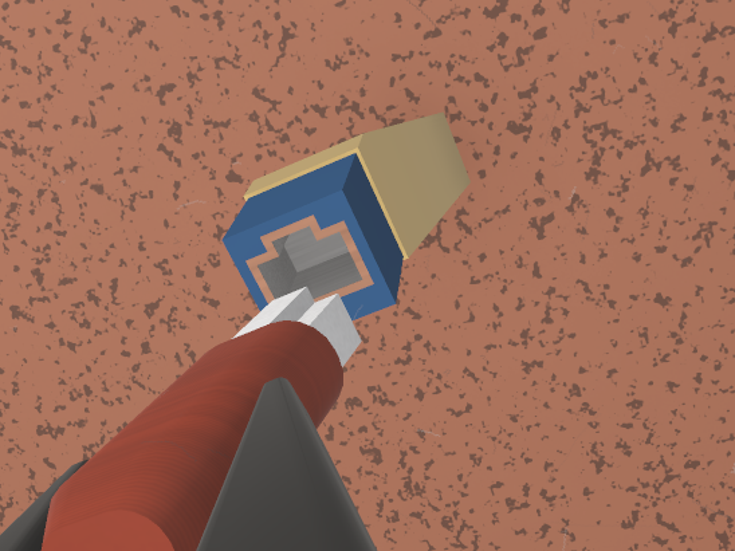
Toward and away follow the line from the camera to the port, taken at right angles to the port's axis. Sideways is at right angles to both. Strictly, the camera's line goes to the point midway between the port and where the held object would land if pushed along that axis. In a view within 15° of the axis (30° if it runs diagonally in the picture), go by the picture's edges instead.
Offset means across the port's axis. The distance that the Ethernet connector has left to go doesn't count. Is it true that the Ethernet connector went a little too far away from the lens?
Yes

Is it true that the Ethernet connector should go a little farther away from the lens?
No

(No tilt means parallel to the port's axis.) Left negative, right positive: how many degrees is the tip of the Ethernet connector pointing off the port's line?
10.0°

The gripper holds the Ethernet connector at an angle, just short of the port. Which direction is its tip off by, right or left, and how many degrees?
Right, 10.0 degrees

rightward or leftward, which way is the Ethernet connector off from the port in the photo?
rightward

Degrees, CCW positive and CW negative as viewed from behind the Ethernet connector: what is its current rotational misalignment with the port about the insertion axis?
2.2°
